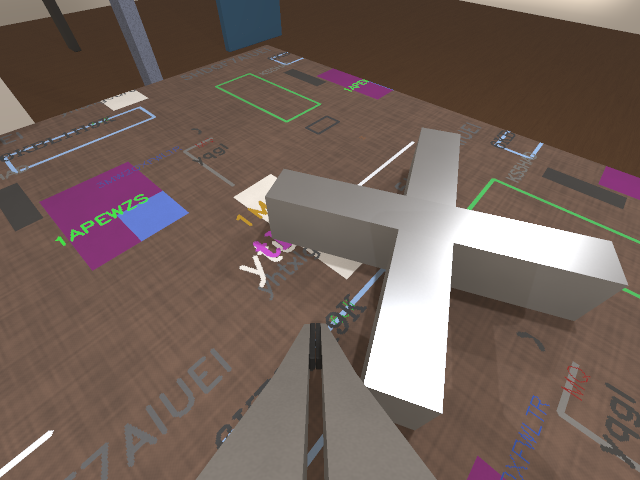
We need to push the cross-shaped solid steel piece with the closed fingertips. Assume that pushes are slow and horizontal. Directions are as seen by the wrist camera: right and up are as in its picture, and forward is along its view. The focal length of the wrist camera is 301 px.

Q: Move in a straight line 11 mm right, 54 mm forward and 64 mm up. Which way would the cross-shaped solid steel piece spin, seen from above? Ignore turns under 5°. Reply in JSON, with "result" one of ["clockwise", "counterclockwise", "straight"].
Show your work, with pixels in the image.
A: The push goes from [315, 327] to [334, 205].
In the image, it goes mostly up.
The center of mass is at [419, 239]. Projected to the push's height, it's at [413, 252].
The push's line passes left of the center of mass.
Pushing up, left of the center of mass, turns it clockwise.
Answer: {"result": "clockwise"}
